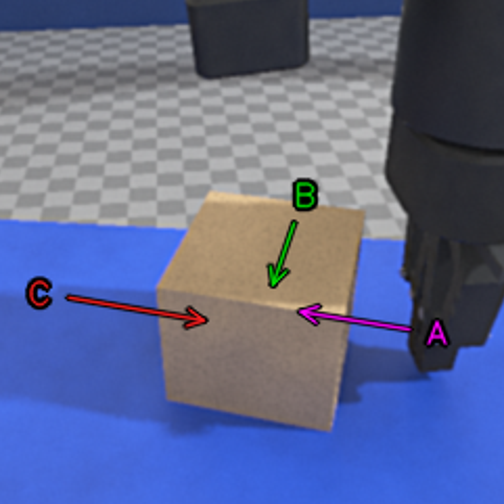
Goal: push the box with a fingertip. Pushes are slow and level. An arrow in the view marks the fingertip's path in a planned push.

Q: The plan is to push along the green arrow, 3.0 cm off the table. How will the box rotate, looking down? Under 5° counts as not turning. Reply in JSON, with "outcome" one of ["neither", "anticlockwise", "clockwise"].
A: {"outcome": "neither"}
